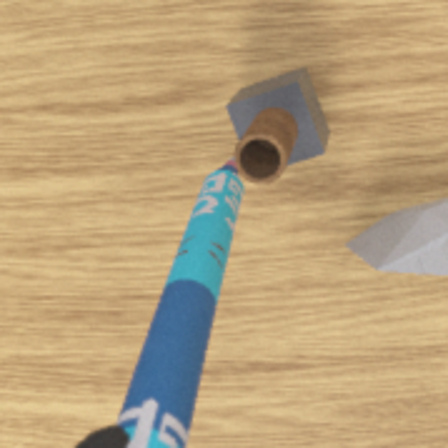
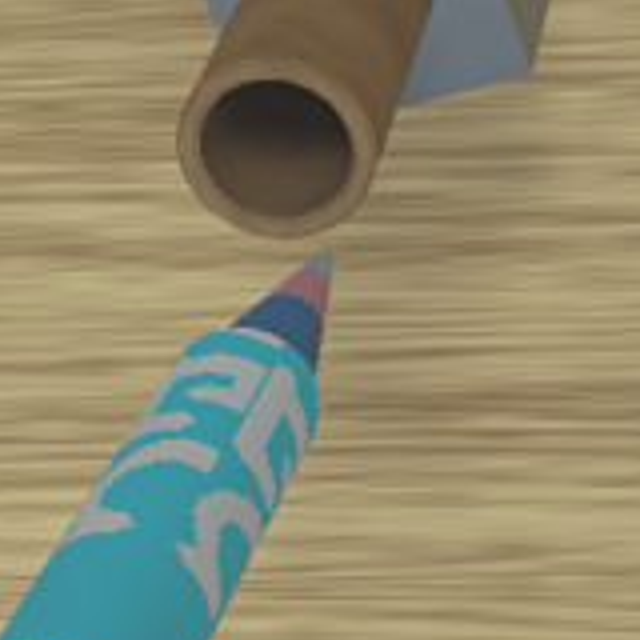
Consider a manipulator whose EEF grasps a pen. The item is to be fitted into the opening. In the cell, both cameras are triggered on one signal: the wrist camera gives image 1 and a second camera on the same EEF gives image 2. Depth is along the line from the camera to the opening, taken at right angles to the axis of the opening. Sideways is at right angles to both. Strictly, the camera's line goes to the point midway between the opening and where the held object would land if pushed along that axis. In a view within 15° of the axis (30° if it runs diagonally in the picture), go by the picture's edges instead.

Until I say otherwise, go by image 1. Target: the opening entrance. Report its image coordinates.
(259, 159)
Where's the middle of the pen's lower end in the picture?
(233, 158)
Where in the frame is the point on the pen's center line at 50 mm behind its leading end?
(205, 246)
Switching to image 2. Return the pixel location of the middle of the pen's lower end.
(327, 255)
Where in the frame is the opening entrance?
(275, 152)
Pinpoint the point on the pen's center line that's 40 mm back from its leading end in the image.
(148, 566)
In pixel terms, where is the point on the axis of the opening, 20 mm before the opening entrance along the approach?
(215, 290)
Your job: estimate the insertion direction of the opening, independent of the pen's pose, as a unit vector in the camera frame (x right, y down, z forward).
[0.09, -0.41, 0.91]
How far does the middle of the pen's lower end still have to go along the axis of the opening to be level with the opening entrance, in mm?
9.3 mm
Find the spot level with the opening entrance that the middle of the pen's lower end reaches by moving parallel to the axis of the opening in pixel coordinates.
(350, 193)
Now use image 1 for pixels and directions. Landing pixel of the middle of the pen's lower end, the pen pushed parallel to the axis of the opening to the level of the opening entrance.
(239, 148)
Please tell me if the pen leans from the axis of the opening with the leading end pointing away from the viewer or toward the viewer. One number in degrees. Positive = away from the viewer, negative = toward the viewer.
-1
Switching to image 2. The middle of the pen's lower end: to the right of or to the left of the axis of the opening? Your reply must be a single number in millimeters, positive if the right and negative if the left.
6.1
